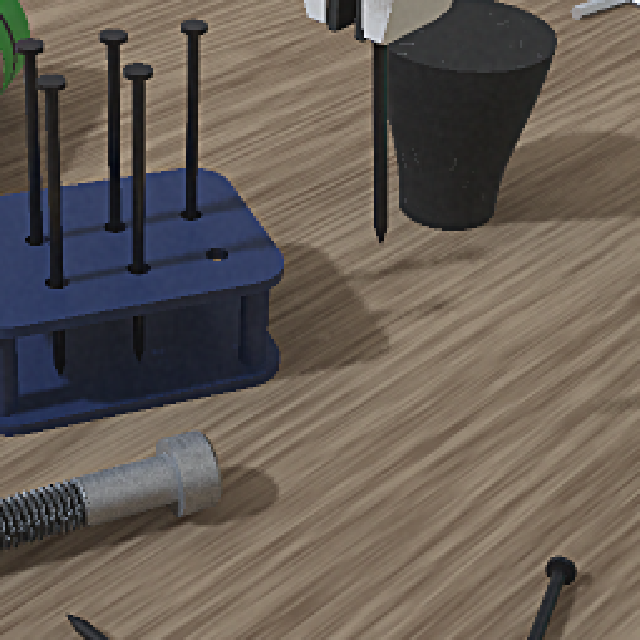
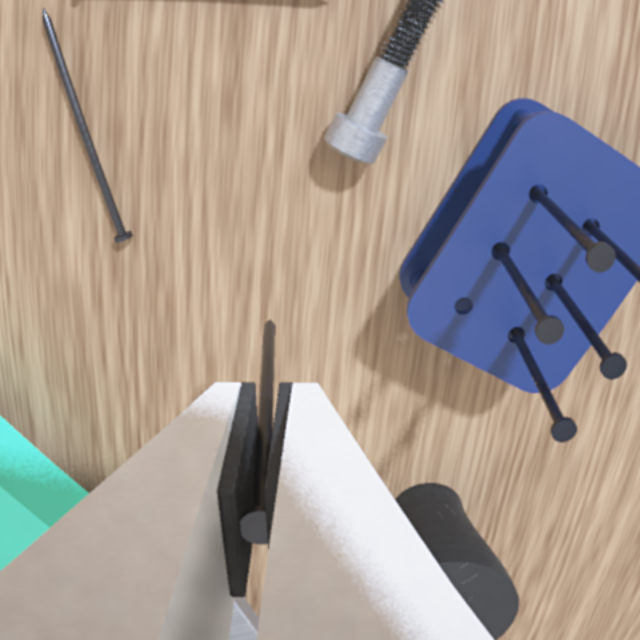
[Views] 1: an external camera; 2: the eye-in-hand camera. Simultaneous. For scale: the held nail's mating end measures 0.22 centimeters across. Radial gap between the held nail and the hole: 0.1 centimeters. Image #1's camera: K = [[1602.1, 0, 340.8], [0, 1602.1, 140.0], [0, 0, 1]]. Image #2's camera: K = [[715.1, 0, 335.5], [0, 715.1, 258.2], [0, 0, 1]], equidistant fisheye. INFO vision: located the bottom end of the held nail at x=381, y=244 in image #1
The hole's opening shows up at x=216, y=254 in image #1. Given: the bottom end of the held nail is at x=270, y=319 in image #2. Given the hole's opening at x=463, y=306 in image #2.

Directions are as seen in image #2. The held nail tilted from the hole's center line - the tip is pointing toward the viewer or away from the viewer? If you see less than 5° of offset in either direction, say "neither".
neither

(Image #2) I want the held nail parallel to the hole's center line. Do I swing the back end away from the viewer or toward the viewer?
Away

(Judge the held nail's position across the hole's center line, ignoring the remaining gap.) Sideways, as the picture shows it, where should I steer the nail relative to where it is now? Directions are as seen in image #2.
Further right

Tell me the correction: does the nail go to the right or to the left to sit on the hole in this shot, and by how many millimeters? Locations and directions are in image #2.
To the right, 37.5 millimeters

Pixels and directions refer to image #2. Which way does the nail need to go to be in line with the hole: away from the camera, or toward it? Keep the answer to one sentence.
It needs to go away from the camera.

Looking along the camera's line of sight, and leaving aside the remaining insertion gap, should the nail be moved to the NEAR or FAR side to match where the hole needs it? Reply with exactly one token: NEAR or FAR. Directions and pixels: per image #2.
FAR
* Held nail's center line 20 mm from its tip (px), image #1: x=380, y=128
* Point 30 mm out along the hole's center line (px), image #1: x=220, y=101
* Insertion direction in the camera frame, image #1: [-0.06, 0.88, 0.47]
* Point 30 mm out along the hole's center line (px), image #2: x=491, y=376
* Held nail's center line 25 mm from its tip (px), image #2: x=266, y=386
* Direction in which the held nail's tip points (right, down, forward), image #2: [-0.07, -0.31, 0.95]
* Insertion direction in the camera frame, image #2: [0.00, -0.35, 0.94]
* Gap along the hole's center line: 0.0215 m
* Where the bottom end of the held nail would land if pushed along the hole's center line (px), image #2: x=278, y=275
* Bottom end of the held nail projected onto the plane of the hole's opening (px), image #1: x=371, y=359

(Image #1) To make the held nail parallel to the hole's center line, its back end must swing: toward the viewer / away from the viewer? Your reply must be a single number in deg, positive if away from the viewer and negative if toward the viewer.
-1
